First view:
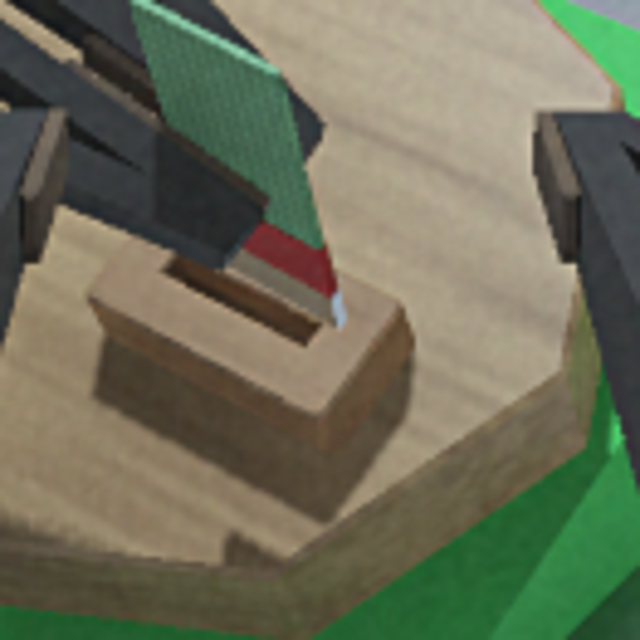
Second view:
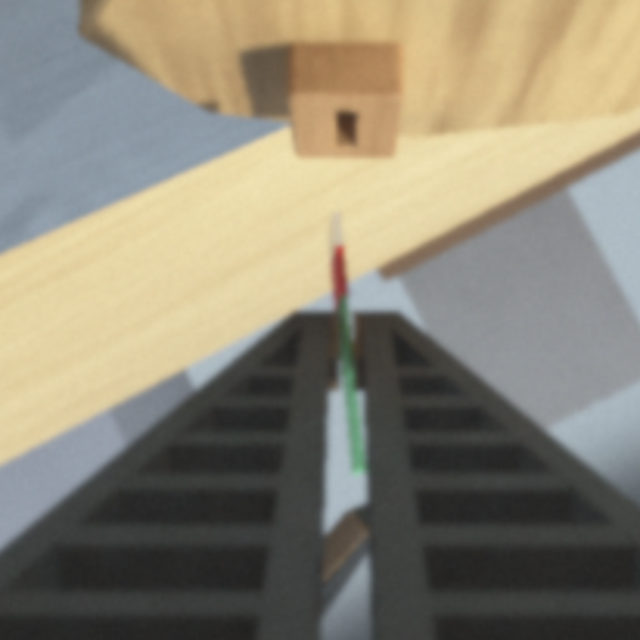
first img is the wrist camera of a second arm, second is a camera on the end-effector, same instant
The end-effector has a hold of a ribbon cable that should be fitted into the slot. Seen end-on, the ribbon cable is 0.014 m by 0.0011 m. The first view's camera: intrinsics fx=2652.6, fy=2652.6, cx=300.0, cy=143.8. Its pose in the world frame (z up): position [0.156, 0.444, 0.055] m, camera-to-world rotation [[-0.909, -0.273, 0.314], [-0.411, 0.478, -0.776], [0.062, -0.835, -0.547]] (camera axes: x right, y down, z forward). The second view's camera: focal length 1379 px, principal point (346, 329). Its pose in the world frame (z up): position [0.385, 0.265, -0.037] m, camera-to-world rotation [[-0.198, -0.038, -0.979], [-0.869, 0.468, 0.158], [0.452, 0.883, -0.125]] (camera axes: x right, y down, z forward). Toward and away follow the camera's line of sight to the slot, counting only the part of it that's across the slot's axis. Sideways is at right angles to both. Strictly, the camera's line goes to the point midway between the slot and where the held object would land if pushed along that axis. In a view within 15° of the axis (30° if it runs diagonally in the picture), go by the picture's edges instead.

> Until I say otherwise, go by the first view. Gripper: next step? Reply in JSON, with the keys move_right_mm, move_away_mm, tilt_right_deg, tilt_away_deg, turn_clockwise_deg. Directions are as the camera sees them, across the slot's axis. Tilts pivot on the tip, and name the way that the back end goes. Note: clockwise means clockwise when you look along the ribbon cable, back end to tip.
{"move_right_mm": -3.0, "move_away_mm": 7.0, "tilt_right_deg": -5, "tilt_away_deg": -3, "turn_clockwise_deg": -3}

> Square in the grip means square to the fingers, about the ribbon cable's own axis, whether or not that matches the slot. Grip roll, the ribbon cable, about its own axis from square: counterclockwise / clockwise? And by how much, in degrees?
3° clockwise

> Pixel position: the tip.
(275, 286)

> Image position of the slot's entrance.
(239, 297)

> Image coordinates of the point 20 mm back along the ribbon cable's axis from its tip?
(229, 125)

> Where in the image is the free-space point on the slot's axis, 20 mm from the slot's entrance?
(178, 166)

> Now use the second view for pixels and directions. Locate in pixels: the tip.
(333, 225)

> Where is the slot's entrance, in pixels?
(345, 131)

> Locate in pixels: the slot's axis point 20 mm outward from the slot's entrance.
(343, 298)

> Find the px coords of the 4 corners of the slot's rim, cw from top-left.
(334, 111), (355, 111), (354, 148), (335, 148)

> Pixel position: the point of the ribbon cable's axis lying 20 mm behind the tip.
(349, 387)

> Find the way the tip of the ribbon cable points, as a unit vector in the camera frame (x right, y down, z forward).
[-0.10, -0.99, 0.14]

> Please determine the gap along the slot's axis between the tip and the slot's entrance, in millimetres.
10

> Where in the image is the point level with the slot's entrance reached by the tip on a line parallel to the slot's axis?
(334, 148)

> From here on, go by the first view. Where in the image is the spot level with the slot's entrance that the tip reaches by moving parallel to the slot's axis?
(302, 346)

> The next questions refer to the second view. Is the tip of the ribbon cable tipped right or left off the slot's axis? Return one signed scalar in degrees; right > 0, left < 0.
-6

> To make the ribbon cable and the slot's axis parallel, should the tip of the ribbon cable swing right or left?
right
